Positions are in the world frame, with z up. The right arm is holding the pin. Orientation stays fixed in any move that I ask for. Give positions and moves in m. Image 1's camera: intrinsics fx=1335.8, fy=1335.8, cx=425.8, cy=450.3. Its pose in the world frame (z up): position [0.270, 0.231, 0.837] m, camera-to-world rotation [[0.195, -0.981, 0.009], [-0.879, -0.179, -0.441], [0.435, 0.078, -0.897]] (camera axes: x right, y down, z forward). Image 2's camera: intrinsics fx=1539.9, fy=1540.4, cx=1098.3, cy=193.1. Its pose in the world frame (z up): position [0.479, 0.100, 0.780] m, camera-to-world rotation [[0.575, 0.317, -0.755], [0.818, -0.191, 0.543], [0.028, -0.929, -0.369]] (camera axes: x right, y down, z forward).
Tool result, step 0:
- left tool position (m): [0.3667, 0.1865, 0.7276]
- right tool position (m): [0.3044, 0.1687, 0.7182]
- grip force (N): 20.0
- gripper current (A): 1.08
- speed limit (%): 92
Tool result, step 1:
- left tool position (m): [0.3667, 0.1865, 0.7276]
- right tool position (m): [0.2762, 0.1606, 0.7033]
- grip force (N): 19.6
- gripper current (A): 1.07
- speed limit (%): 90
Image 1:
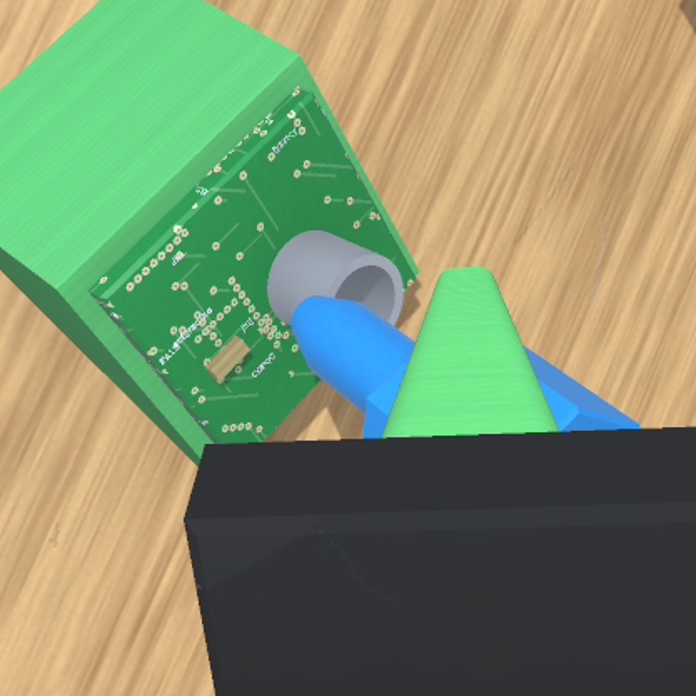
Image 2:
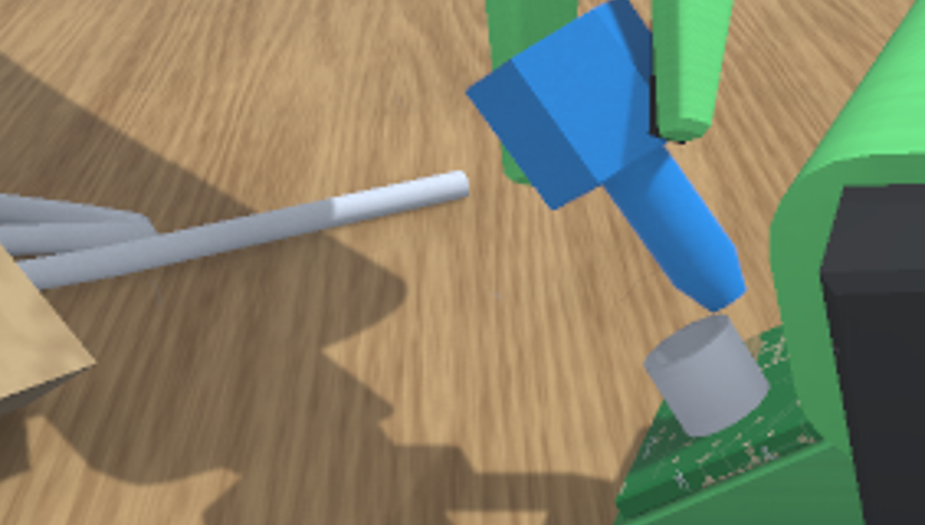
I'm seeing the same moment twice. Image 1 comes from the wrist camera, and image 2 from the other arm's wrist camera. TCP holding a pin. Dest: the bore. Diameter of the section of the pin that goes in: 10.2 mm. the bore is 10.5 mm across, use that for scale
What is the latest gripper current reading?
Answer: 1.07 A
